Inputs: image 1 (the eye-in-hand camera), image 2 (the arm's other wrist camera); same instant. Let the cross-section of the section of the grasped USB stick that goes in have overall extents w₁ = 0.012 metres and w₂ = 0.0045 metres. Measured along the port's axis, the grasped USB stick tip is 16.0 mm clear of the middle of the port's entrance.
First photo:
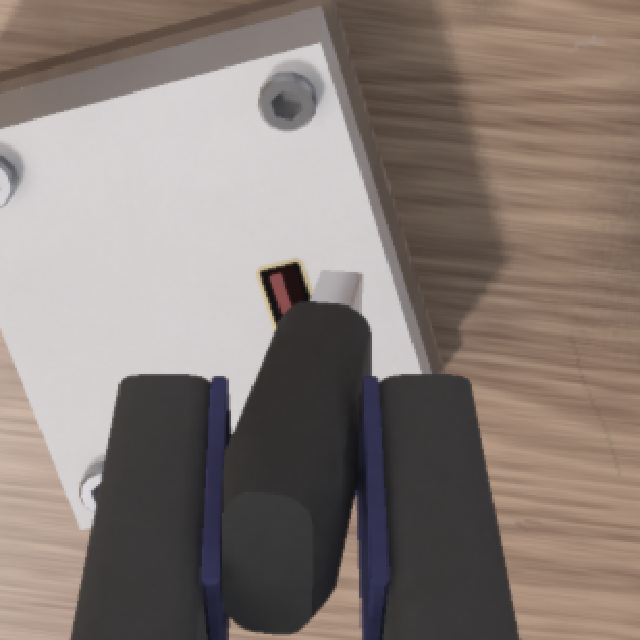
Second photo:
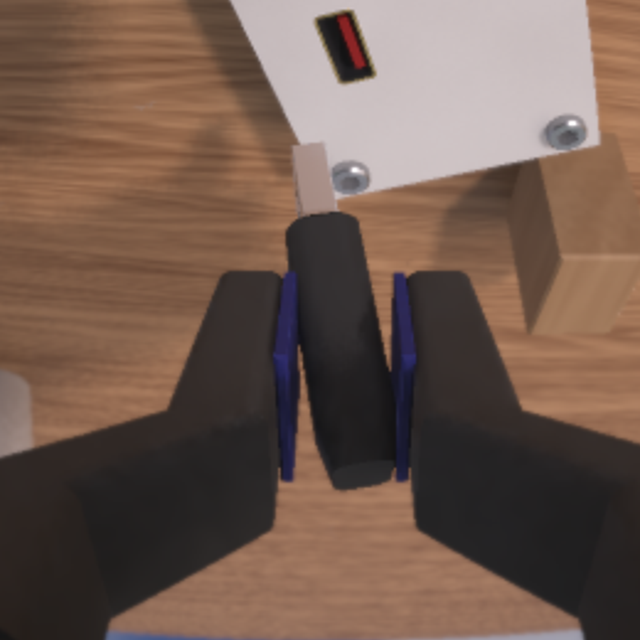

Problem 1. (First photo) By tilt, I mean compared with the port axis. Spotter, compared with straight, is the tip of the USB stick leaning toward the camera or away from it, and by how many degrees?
Away from the camera, 6°

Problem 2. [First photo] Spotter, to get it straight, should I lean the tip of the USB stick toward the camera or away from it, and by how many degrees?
Toward the camera, 6°

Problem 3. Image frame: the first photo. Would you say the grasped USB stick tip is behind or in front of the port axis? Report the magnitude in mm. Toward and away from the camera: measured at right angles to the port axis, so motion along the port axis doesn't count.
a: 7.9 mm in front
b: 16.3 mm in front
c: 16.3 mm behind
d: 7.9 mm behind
a

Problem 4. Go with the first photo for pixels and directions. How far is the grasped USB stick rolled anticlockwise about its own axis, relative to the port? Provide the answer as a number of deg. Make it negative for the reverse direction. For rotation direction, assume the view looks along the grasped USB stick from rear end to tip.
-16

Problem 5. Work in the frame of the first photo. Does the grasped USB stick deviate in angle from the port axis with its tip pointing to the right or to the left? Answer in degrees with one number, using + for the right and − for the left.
8

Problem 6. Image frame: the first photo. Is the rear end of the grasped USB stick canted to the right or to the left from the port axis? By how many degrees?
8° left
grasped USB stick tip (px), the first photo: (340, 323)
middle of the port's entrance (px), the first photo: (293, 311)
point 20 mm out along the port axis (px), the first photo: (288, 409)
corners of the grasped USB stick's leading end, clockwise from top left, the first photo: (320, 268), (362, 272), (360, 378), (318, 374)
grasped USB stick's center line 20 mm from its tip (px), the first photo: (312, 416)
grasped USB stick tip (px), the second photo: (309, 169)
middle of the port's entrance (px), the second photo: (346, 48)
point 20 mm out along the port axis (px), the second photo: (349, 150)
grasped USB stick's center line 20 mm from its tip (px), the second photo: (331, 299)
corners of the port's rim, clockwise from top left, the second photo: (315, 19), (350, 10), (374, 75), (341, 83)
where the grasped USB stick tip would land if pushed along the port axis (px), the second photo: (309, 89)
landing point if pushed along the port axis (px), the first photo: (339, 252)
